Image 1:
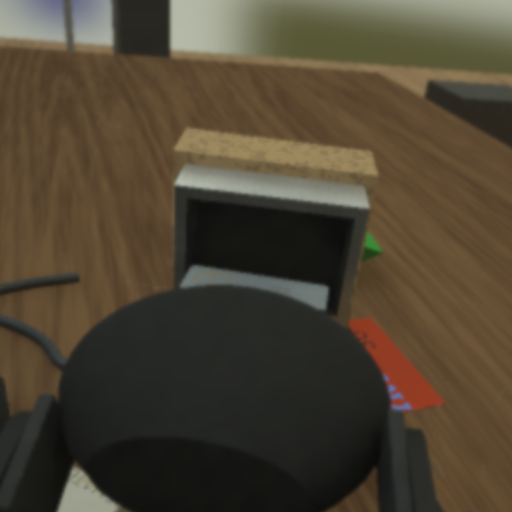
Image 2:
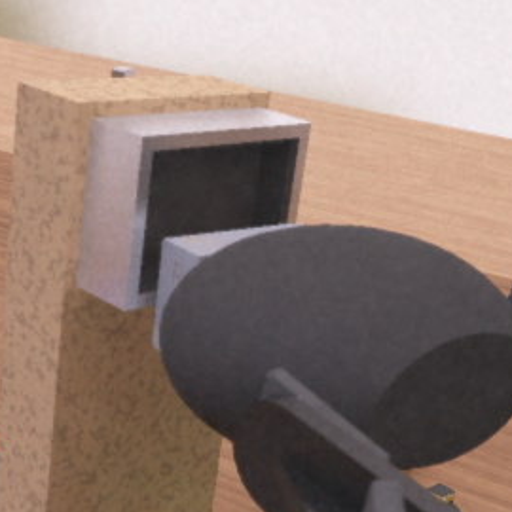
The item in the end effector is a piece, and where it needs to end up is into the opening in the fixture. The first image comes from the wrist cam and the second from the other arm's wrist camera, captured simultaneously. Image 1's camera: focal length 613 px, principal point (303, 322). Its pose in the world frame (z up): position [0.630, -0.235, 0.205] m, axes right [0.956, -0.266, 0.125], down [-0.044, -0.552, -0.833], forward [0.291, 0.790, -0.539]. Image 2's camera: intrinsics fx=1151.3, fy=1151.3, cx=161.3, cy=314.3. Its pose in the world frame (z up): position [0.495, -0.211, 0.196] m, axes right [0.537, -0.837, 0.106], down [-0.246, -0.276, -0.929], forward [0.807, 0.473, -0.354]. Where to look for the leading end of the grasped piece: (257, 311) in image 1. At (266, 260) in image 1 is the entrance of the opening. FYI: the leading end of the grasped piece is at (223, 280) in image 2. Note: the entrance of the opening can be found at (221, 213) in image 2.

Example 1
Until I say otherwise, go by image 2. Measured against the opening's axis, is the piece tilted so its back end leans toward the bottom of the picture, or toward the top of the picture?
down

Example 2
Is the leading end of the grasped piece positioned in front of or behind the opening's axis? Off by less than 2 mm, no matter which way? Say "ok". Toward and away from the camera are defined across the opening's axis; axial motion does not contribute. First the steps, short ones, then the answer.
Image 2: leading end at (223, 280), opening at (221, 213)
Image 1: leading end at (257, 311), opening at (266, 260)
Let g be the gap along the axis, d the offset away from image 2's camera, and s the offset downward in image 2
s ≈ 10.4 mm
In image 2 it looks 4.5 mm out along the axis: 0.74 g + 0.67 d - 0.02 s = 4.5
In image 1 it looks -0.5 mm across the axis (right is positive): 0.93 d - 0.37 s = -0.5
Solving: g = 3.1 mm, d = 3.6 mm
Final answer: behind

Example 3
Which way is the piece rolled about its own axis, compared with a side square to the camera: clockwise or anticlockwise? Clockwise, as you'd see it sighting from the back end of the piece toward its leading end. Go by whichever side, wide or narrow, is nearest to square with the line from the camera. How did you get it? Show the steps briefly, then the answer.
Across its leading end, its midline runs from (217, 328) to (229, 230)
Square to the camera, that would run from (199, 326) to (247, 234)
So it's rolled about 27° anticlockwise
Final answer: anticlockwise

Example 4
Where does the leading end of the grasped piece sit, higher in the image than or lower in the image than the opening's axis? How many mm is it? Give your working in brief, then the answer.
Leading end at (223, 280), opening at (221, 213)
Gap along the axis ≈ 3.1 mm
Pushed straight in, it lands at (210, 275)
Its miss has a component of 61.2 px toward the bottom of the picture
Scale that way ≈ 5.91 px/mm
Offset = 61.2 / 5.91 = 10.4 mm
Final answer: lower, 10.4 mm

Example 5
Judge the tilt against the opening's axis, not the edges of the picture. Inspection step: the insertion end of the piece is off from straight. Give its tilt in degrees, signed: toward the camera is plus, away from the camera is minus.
-6°

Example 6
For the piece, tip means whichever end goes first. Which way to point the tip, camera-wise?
Toward the camera.

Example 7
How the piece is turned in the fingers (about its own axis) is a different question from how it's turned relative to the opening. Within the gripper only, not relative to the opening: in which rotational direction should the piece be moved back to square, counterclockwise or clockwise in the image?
Counterclockwise

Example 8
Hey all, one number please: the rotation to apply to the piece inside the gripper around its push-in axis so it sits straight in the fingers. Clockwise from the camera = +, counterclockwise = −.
-5°
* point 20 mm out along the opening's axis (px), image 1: (260, 310)
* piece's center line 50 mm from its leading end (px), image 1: (200, 482)
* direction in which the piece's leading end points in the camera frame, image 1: [0.11, -0.52, 0.85]
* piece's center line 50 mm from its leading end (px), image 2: (448, 396)
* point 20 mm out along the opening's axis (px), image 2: (310, 248)
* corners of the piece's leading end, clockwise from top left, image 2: (162, 238), (290, 223), (277, 318), (152, 340)
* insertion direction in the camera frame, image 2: [-0.66, -0.33, 0.68]
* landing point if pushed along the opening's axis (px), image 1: (258, 304)
